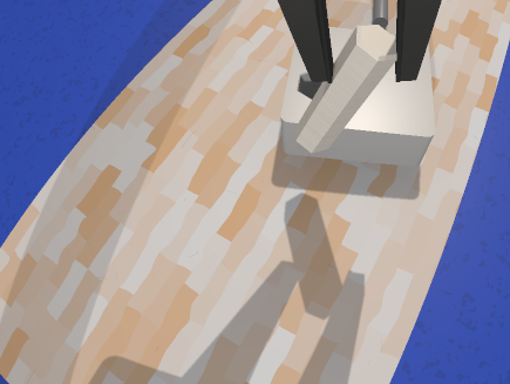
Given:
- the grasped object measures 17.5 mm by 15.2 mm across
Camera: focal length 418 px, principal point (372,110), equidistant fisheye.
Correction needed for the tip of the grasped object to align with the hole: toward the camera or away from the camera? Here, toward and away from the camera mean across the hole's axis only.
away

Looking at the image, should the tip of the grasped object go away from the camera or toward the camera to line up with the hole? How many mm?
away, 32.6 mm

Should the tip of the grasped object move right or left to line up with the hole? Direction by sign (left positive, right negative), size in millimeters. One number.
-0.7
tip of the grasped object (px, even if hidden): (312,137)
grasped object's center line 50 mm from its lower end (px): (357,70)
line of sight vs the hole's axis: 39°
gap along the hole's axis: 2.1 mm
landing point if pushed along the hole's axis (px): (312,140)
